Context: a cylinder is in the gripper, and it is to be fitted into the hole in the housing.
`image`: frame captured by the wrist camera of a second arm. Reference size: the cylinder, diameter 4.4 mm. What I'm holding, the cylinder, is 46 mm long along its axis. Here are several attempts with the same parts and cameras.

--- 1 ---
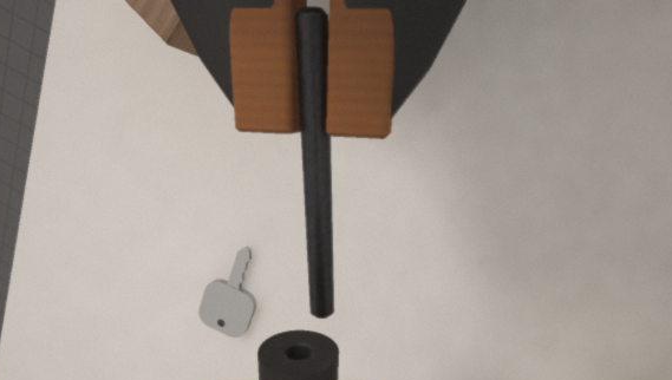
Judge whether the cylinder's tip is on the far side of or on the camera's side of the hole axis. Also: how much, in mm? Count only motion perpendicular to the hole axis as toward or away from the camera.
camera's side, 1.0 mm
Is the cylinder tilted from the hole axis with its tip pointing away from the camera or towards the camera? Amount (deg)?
away, 2.4 deg
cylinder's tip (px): (322, 314)
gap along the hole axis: 8.4 mm

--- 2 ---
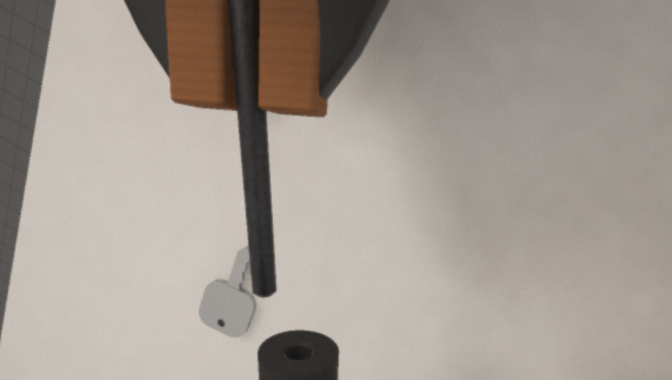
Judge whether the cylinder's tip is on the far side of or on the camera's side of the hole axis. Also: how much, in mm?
far side, 1.8 mm
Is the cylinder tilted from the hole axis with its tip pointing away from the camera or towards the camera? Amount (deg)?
towards, 1.7 deg
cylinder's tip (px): (264, 294)
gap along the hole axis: 11.2 mm
